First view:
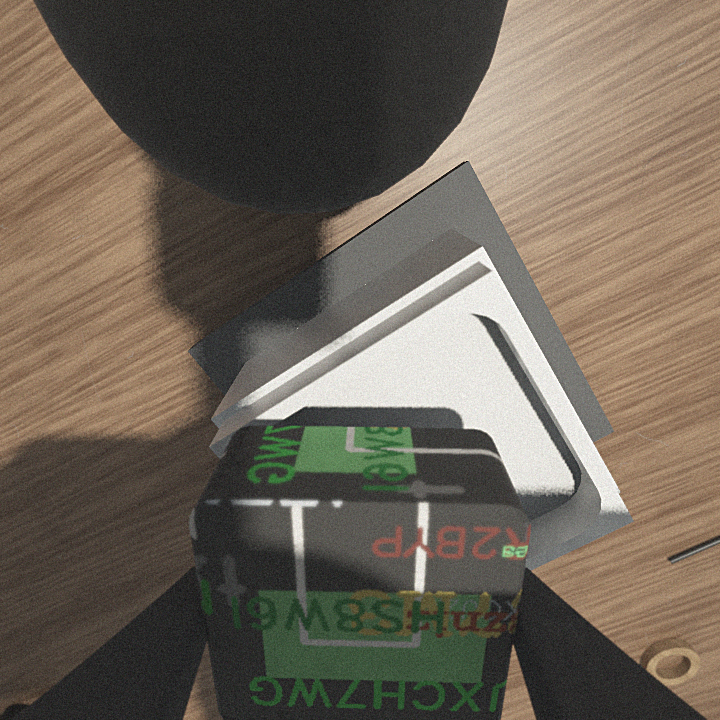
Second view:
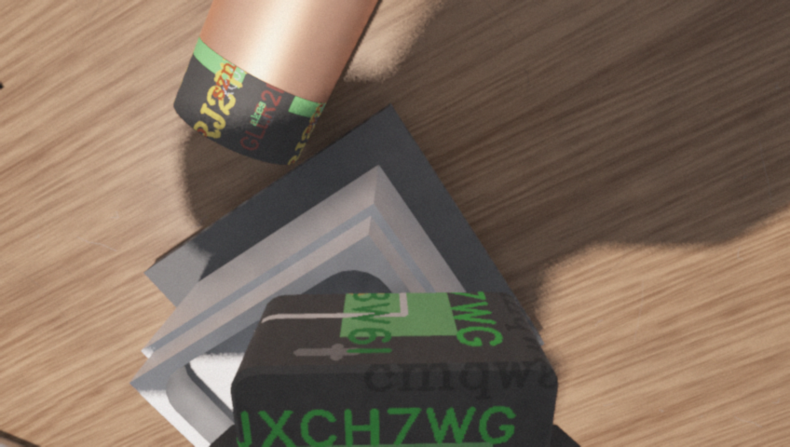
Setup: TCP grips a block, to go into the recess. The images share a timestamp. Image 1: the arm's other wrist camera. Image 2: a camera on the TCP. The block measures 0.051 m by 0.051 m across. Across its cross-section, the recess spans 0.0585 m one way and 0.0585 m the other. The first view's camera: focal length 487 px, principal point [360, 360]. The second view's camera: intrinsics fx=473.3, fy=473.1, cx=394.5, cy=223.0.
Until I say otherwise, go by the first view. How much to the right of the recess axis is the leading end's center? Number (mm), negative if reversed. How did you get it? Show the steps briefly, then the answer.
Leading end at [361, 532], recess at [428, 485]
Gap along the axis ≈ 3.9 mm
Pushed straight in, it lands at [361, 520]
Its miss has a component of 69.8 px to the left
Scale that way ≈ 4.7 px/mm
Offset = 69.8 / 4.7 = 14.9 mm
=> -14.9

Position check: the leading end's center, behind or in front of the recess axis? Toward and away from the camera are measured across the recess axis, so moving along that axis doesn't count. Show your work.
The first view: leading end at [361, 532], recess at [428, 485]
The second view: leading end at [392, 396], recess at [332, 415]
Let g be the gap along the axis, d the offset away from the first view's camera, and s the offset to the right in the first view
s ≈ -14.9 mm
In the first view it looks 6.7 mm out along the axis: 0.59 g + 0.81 d + 0.1 s = 6.7
In the second view it looks -5.5 mm out along the axis: 0.68 g - 0.7 d + 0.21 s = -5.5
Solving: g = 4.0 mm, d = 7.2 mm
=> behind

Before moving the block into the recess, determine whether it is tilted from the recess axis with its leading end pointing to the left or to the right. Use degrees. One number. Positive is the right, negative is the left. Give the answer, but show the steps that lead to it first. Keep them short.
Leading end at [361, 532]
20 mm back along its center line: [359, 613]
If it were straight, that would be at [362, 612]
The difference has a component of 3.3 px to the left
At about 5.85 px/mm, that's 3.3 / 5.85 = 0.6 mm
Its rear end leans asin(0.6 / 20) = 2° that way, so its leading end points to the right
=> 2

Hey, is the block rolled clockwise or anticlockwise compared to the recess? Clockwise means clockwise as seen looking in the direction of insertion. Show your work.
Across its leading end, its midline runs from [244, 530] to [480, 534]
Matched to the recess, that would run from [268, 580] to [465, 479]
So it's rolled about 33° clockwise
=> clockwise

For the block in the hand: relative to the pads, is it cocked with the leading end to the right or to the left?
right
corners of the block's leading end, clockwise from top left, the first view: [233, 427], [492, 430], [470, 622], [253, 617]
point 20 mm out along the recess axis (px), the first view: [443, 554]
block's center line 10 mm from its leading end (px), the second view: [393, 431]
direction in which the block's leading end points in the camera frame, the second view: [-0.03, -0.34, 0.94]
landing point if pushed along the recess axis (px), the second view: [392, 384]
